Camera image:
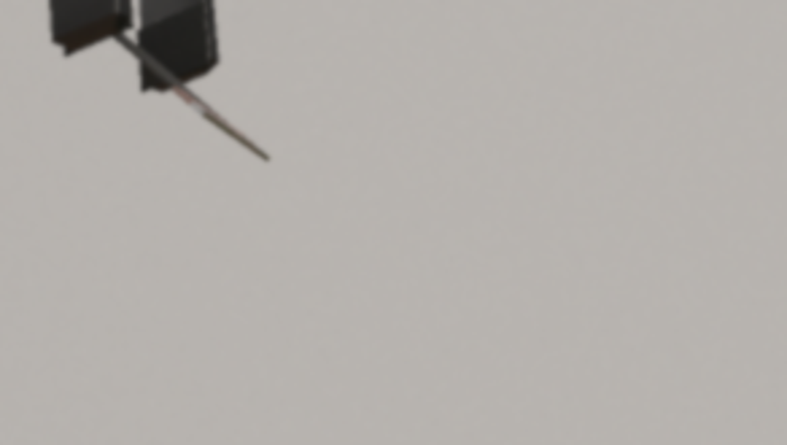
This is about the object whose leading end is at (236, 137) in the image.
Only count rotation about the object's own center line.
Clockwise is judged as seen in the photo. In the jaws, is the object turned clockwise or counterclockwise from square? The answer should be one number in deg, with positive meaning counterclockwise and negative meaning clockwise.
-7
